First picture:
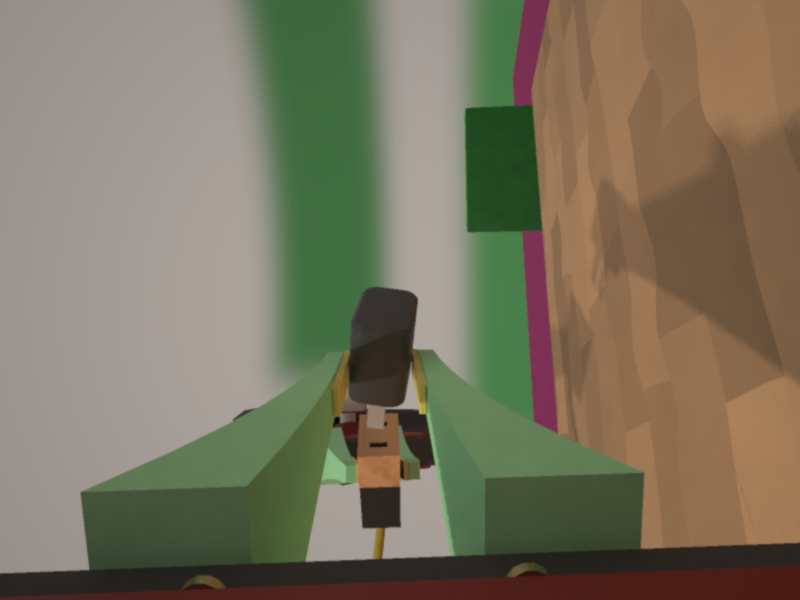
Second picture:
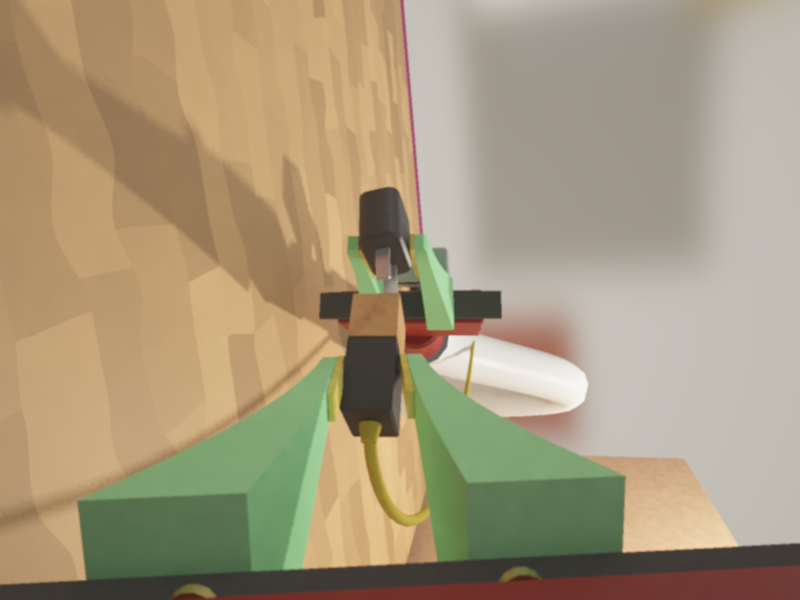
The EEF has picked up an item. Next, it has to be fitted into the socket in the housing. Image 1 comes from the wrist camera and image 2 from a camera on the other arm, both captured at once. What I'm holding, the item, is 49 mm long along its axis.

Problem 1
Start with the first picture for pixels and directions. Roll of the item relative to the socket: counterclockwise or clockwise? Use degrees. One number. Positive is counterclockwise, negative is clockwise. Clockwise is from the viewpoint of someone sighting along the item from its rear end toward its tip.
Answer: -9

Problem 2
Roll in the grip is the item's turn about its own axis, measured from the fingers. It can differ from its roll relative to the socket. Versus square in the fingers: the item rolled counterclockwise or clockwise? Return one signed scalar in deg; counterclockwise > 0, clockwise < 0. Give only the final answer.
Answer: -9

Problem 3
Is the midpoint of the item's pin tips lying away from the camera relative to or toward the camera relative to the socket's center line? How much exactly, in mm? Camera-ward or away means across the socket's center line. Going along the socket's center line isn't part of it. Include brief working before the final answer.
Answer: Tip at [377, 416], socket at [378, 434]
Gap along the axis ≈ 22.4 mm
Pushed straight in, it lands at [379, 457]
Its miss has a component of 23.7 px toward the camera
Scale that way ≈ 1.75 px/mm
Offset = 23.7 / 1.75 = 13.5 mm
So: Toward, 13.5 mm

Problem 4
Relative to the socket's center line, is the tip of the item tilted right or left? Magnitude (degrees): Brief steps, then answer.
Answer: Tip at [377, 416]
30 mm back along its center line: [382, 353]
If it were straight, that would be at [375, 353]
The difference has a component of 7.5 px right
At about 2.78 px/mm, that's 7.5 / 2.78 = 2.7 mm
Its rear end leans asin(2.7 / 30) = 5° that way, so its tip points left
So: Left, 5°
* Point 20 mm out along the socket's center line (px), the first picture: [377, 398]
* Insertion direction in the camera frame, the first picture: [0.01, 0.87, 0.49]
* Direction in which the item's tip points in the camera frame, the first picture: [-0.08, 0.87, 0.48]
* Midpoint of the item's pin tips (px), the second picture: [387, 287]
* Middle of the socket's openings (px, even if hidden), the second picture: [380, 312]
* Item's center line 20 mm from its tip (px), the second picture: [386, 253]
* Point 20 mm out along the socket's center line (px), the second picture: [384, 272]
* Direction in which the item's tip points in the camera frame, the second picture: [0.04, 0.81, -0.58]
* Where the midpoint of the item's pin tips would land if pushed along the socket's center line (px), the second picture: [383, 330]

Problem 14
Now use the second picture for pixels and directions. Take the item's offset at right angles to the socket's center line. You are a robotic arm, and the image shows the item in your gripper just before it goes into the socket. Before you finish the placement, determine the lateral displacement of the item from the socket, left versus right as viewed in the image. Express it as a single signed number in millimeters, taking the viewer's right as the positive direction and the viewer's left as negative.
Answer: +1.8 mm
